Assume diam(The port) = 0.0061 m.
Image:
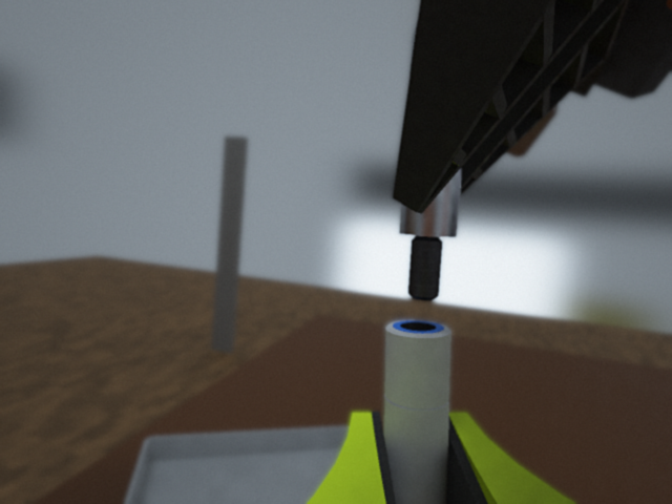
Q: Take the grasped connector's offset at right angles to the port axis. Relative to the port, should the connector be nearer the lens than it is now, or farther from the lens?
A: Nearer
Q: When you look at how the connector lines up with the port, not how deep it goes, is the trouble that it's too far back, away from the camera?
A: Yes
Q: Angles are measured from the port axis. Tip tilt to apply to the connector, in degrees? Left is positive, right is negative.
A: -3°
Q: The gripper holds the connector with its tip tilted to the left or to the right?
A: The tip is tilted to the left.
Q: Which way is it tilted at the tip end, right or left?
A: left
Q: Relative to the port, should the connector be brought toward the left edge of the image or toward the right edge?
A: It should be brought toward the left edge.
